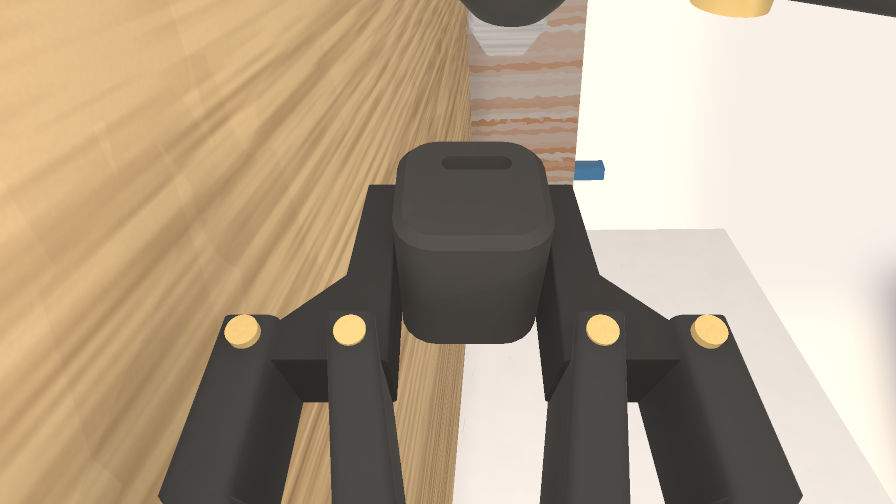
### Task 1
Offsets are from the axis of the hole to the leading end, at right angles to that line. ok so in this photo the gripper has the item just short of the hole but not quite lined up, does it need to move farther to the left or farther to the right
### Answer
farther to the left

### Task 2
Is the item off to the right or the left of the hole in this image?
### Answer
The right

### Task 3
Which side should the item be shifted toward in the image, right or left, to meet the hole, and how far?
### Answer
Left, 3.3 mm

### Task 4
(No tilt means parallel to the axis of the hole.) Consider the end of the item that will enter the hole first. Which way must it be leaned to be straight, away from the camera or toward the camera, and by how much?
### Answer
Toward the camera, 7°

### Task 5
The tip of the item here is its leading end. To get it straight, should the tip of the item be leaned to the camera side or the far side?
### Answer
Lean it 7° to the camera side.

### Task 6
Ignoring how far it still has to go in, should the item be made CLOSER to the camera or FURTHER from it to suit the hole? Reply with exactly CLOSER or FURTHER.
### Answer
CLOSER

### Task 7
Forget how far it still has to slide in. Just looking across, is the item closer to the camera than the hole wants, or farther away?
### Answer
farther away
